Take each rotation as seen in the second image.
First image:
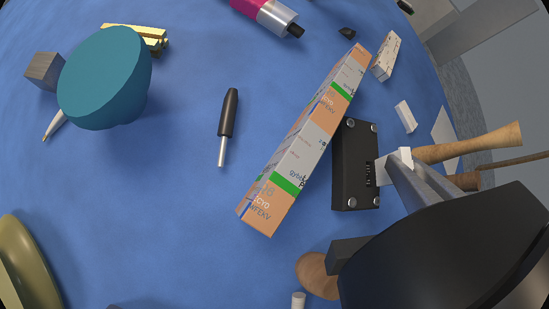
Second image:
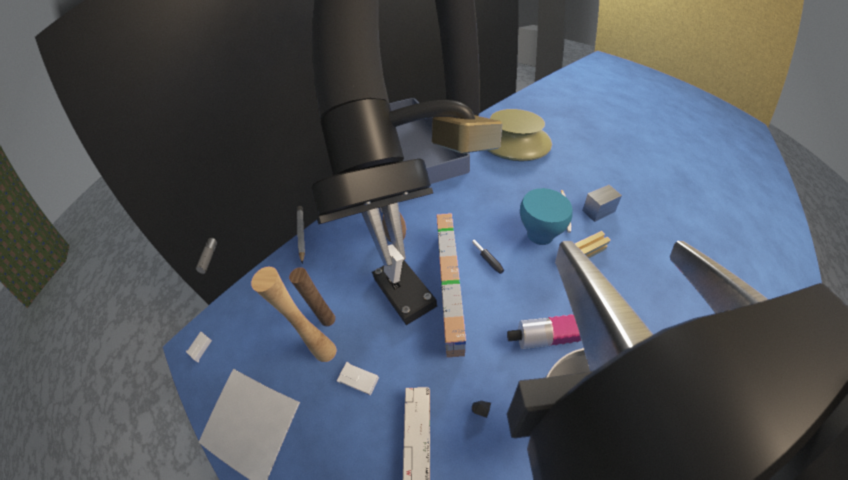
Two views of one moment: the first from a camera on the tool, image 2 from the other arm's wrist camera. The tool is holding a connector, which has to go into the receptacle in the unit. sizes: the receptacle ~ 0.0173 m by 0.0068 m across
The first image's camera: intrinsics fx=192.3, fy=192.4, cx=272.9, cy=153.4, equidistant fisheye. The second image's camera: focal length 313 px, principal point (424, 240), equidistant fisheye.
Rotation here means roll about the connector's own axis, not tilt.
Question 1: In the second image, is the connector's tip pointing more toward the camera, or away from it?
away

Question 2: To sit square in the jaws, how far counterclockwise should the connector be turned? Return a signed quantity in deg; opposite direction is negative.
0.0
